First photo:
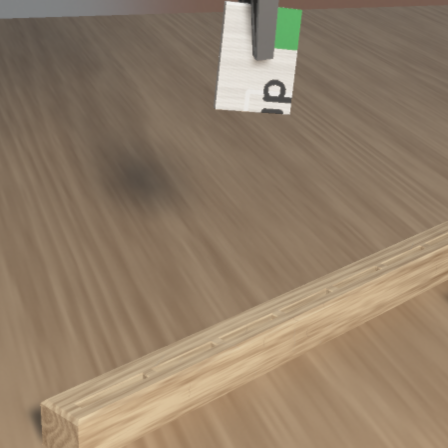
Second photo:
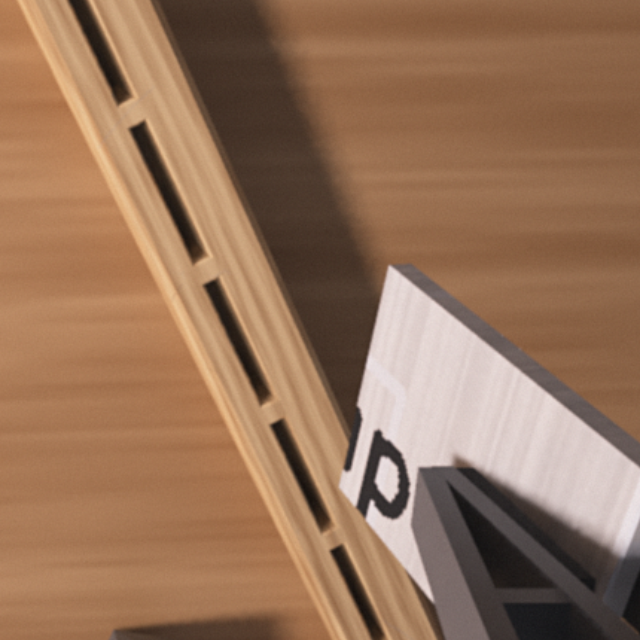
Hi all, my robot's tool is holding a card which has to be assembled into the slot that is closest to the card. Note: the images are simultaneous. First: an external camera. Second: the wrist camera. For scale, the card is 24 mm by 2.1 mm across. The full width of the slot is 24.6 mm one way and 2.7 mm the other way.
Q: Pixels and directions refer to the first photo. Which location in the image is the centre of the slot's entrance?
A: (249, 326)
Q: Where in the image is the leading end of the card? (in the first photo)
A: (251, 111)
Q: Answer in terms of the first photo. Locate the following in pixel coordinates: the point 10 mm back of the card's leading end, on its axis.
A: (255, 78)
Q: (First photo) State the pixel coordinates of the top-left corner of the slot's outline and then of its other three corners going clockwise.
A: (219, 337), (271, 313), (277, 316), (225, 340)
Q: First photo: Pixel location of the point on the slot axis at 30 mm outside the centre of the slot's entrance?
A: (251, 242)
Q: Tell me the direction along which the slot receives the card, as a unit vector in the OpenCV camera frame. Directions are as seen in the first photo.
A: [-0.04, 0.93, 0.35]
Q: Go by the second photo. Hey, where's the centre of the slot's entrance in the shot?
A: (171, 194)
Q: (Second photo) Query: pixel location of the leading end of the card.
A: (372, 380)
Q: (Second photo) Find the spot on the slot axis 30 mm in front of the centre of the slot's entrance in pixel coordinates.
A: (228, 252)
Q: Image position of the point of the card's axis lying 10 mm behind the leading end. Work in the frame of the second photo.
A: (431, 440)
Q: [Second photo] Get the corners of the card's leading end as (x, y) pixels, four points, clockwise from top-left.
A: (388, 264), (409, 262), (357, 483), (338, 485)
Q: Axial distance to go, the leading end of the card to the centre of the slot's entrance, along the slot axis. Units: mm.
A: 73.1 mm
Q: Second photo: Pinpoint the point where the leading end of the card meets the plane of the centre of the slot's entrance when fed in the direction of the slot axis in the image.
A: (174, 189)
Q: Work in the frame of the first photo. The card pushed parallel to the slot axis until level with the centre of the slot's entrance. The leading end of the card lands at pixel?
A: (246, 326)
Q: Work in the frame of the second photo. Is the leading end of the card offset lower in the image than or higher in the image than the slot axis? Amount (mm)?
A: Higher, 0.9 mm
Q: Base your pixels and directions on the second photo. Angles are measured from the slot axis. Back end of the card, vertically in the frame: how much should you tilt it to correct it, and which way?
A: 7.5°, up
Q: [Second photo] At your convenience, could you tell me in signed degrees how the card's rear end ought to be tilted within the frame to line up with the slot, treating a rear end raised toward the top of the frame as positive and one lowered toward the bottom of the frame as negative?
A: +7.5°
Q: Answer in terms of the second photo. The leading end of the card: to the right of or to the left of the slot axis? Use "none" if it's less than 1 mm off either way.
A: none
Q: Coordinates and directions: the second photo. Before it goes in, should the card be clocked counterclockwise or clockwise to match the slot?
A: counterclockwise
